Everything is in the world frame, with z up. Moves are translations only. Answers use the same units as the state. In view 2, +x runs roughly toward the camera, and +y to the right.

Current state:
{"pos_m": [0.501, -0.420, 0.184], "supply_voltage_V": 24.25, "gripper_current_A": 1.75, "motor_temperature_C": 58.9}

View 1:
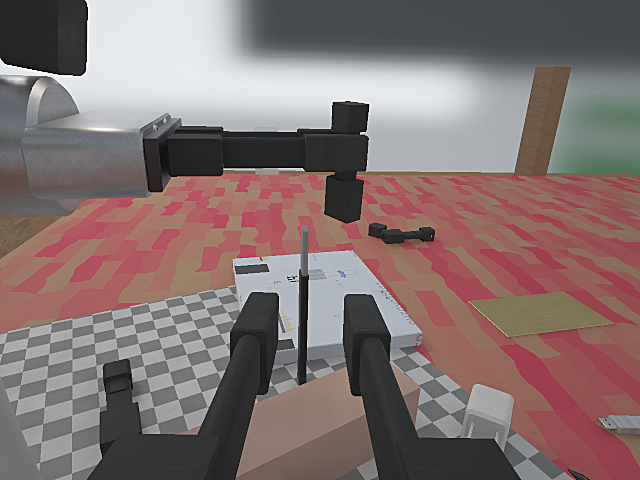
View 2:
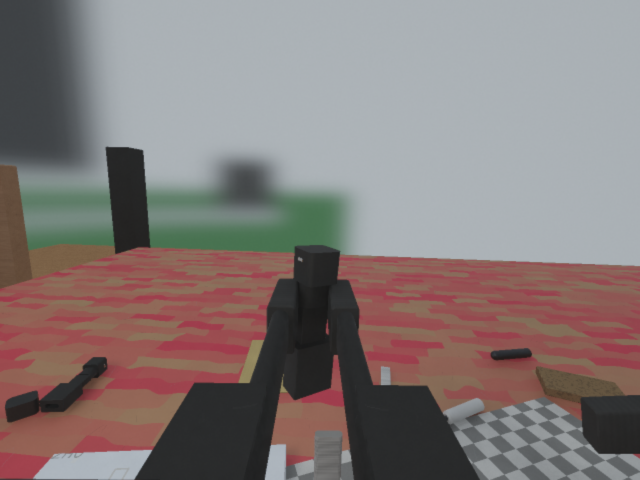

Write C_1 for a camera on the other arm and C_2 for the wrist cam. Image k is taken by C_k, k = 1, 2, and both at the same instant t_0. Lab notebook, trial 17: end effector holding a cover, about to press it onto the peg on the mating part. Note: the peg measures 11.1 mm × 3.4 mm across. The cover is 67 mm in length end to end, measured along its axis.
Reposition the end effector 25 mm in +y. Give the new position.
[0.501, -0.395, 0.184]
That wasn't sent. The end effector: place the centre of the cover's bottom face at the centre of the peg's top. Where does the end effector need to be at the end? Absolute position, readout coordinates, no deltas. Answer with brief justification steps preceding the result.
Now at [0.501, -0.420, 0.184]
Move by [0.025, 0.009, -0.003]
x: 0.501 + 0.025 = 0.526
y: -0.420 + 0.009 = -0.411
z: 0.184 - 0.003 = 0.181
Final answer: [0.526, -0.411, 0.181]
